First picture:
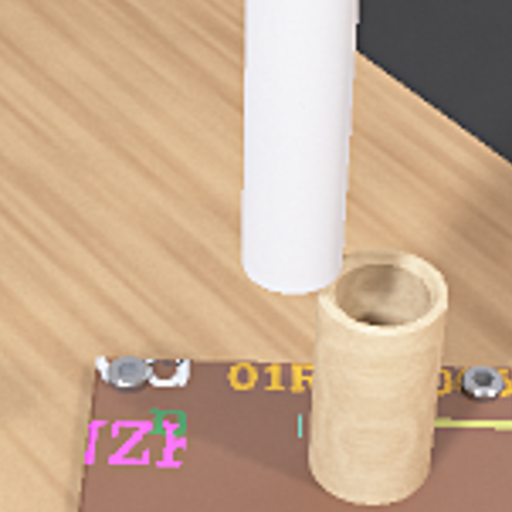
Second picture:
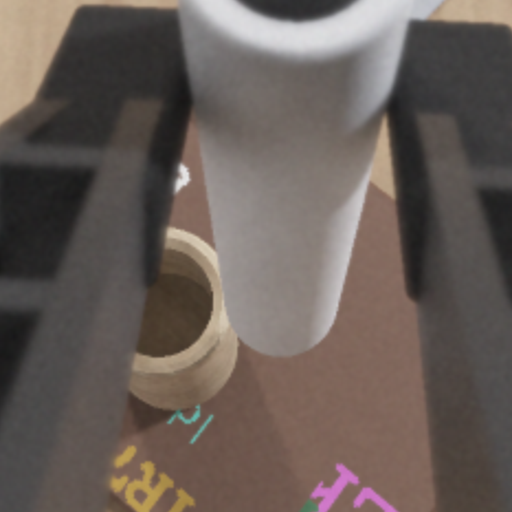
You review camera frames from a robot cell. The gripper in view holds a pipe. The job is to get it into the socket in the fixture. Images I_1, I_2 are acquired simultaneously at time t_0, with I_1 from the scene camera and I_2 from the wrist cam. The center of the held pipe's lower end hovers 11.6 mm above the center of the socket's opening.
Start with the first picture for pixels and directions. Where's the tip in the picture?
[292, 260]
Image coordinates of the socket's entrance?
[382, 288]
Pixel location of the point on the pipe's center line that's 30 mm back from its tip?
[299, 75]
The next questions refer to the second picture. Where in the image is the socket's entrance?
[159, 299]
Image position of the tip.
[280, 297]
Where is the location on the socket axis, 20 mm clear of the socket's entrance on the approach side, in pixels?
[146, 266]
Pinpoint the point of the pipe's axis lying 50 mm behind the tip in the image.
[285, 186]
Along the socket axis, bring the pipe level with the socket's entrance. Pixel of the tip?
[280, 315]
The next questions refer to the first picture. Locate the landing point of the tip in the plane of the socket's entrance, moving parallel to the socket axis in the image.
[290, 324]
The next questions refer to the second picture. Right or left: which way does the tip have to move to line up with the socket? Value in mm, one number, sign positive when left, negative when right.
15.3
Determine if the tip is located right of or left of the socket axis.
Right
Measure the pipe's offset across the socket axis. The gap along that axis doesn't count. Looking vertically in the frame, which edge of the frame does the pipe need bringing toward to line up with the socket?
The top edge
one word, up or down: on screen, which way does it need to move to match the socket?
up
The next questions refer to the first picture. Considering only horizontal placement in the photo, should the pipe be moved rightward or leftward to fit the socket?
It should be moved rightward.
